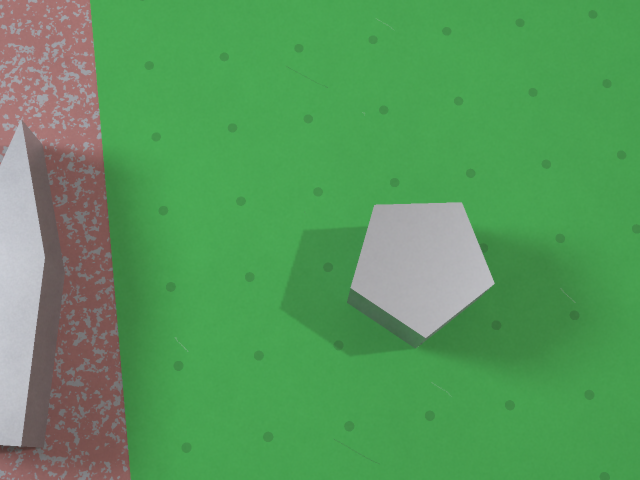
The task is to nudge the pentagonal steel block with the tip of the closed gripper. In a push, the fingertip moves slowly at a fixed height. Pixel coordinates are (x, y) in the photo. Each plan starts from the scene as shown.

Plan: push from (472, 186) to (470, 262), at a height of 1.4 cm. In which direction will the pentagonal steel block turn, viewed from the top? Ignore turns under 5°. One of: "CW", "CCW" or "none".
CW

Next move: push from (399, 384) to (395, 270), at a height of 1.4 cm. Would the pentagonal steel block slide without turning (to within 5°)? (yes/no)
no

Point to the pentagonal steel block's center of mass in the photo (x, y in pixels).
(416, 271)

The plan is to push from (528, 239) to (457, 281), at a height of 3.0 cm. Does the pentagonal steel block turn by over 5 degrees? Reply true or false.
true
